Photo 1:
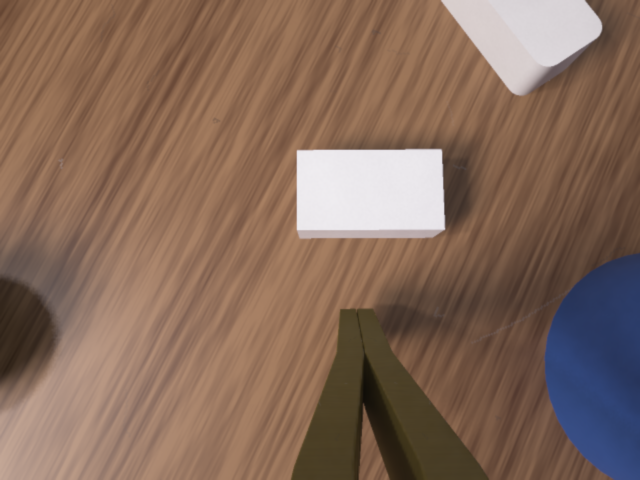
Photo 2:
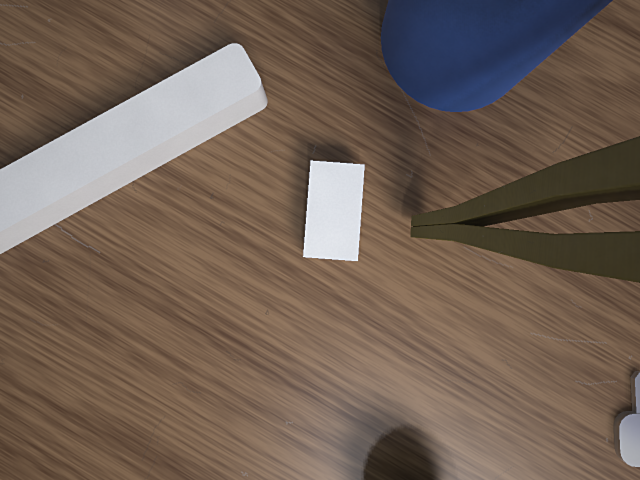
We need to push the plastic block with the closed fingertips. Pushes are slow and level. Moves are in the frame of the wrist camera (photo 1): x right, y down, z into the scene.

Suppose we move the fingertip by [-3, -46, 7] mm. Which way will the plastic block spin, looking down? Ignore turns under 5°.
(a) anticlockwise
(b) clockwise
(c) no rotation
b

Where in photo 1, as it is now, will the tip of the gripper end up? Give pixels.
[344, 183]

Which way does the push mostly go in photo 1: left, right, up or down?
up

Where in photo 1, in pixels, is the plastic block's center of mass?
[367, 195]

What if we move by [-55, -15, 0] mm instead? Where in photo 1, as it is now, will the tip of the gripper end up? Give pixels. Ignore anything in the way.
[175, 284]
